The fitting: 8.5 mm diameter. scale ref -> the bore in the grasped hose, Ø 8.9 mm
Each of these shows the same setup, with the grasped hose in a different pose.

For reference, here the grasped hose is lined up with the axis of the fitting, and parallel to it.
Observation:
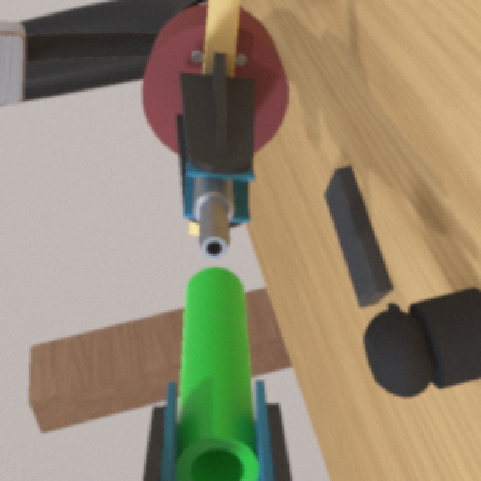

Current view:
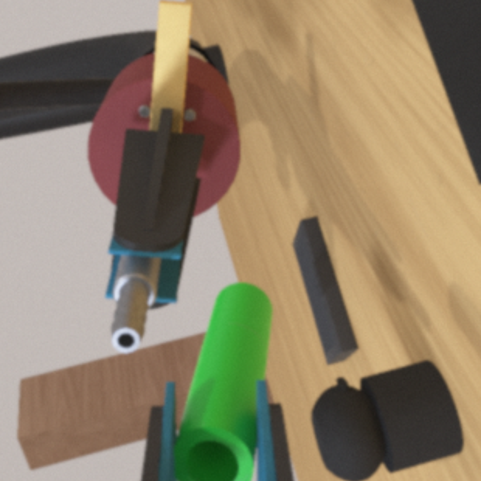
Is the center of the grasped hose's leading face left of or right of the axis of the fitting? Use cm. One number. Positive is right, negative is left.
2.8
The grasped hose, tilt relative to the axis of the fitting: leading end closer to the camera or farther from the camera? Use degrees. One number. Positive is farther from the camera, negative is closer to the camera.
4
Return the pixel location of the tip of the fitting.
x=126, y=340
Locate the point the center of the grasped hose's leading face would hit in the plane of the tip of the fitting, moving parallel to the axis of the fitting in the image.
x=242, y=300

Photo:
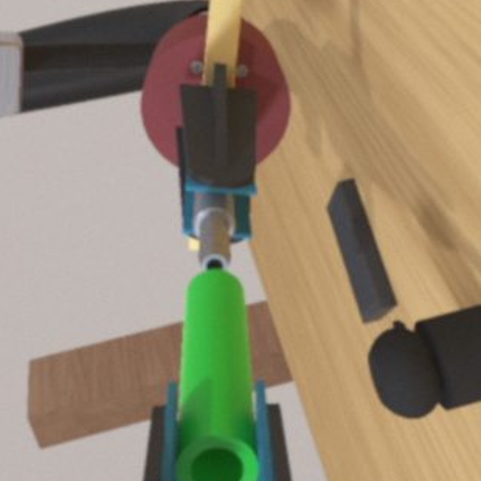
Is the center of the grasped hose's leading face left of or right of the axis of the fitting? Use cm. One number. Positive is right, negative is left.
0.0
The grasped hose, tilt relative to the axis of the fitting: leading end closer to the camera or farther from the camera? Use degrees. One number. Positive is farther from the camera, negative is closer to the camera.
0
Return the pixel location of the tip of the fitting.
x=214, y=266
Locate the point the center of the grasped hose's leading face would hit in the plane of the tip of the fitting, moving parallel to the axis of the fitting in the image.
x=214, y=266

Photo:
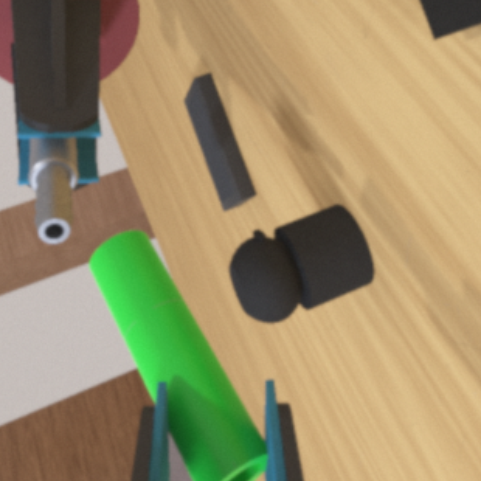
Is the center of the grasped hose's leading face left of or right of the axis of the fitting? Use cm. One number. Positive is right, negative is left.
1.3
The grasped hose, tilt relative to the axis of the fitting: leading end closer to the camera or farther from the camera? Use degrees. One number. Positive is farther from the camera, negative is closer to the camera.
-16
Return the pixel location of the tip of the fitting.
x=54, y=231
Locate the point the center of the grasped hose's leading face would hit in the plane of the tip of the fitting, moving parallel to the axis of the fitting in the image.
x=116, y=231

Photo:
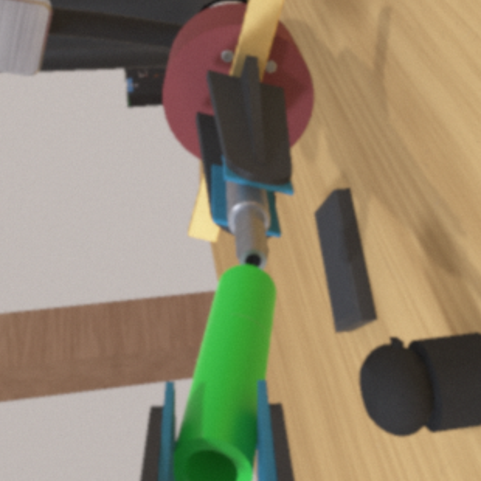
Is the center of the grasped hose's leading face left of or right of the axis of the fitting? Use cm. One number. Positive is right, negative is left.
-0.2
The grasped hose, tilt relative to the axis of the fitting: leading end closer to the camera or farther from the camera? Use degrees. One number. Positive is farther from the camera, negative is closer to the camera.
-1
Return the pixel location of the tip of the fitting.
x=253, y=261
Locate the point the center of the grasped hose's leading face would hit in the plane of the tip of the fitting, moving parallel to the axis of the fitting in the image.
x=244, y=263

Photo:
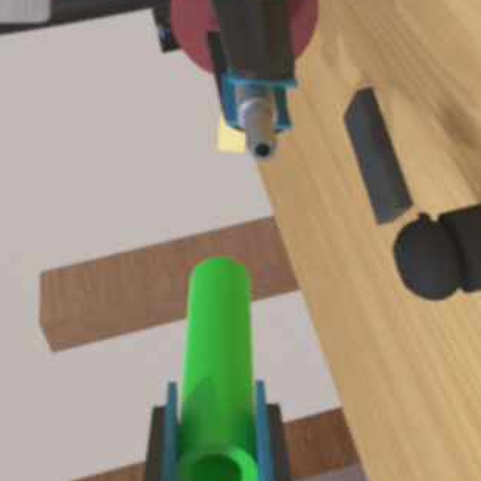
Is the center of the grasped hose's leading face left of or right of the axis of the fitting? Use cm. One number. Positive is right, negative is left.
-1.3
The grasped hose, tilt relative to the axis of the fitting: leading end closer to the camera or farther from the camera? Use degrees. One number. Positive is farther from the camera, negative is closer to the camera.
1
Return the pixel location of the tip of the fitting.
x=262, y=150
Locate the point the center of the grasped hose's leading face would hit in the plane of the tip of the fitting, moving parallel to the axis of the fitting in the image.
x=218, y=212
